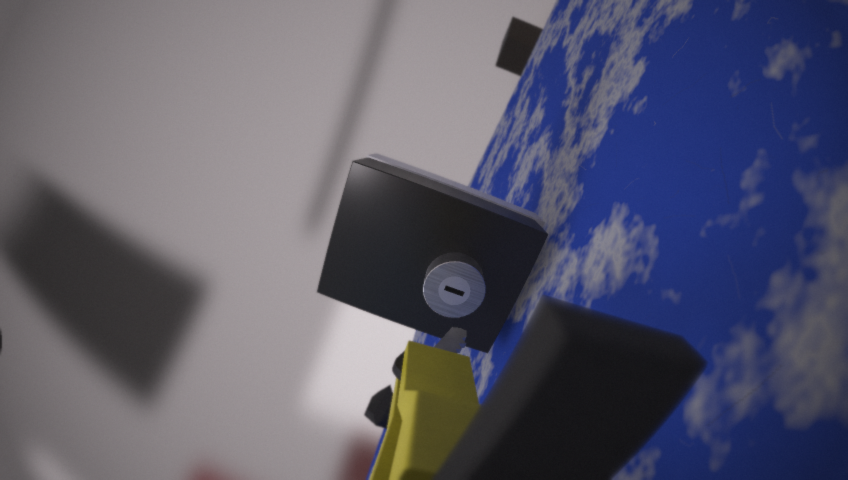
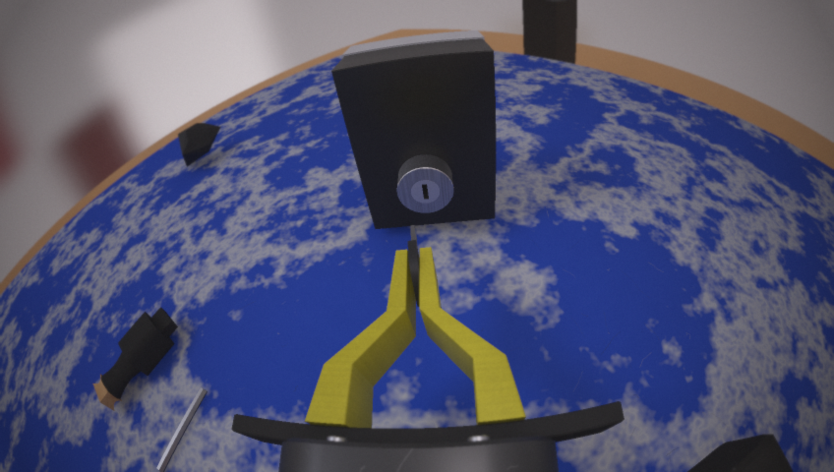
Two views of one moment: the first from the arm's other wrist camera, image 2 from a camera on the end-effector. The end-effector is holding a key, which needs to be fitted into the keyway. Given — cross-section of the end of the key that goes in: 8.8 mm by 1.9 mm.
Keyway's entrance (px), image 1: (454,290)
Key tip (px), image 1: (462,331)
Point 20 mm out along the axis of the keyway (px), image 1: (454,311)
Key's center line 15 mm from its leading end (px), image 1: (452,344)
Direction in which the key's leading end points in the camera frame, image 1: [0.36, -0.07, 0.93]
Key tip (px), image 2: (413,231)
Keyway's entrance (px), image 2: (425,191)
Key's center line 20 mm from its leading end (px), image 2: (415,250)
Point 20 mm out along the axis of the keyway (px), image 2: (425,217)
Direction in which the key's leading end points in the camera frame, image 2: [-0.04, -0.41, 0.91]
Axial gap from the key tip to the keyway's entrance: 21.9 mm
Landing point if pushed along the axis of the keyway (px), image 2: (414,202)
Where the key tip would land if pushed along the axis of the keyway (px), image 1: (461,306)
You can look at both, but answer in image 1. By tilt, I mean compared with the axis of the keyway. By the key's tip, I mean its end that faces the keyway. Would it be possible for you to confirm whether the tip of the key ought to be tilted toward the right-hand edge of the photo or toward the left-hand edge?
It ought to be tilted toward the left-hand edge.
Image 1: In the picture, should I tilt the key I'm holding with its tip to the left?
Yes
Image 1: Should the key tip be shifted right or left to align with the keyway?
Left
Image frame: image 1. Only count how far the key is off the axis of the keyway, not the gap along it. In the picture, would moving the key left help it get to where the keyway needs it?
Yes
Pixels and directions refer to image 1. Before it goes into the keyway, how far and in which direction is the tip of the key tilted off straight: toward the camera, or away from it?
13° away from the camera
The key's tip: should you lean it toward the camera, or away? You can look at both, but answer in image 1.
toward
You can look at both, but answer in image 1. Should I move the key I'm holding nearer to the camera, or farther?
I should move it nearer.
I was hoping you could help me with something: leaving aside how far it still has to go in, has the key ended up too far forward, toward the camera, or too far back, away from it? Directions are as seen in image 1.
back
